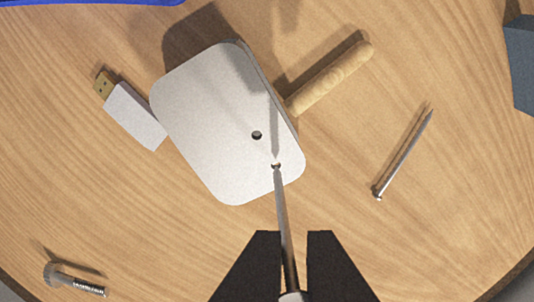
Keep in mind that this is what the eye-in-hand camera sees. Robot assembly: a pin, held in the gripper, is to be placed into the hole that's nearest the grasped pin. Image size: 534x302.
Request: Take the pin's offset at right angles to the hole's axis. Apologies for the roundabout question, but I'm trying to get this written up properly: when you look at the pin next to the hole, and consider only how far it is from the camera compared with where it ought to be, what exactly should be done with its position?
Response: Move it farther from the camera
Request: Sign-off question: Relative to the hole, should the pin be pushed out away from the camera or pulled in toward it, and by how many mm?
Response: Out away from the camera, 1.3 mm
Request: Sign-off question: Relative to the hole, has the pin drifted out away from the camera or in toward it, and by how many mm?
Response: In toward the camera, 1.3 mm
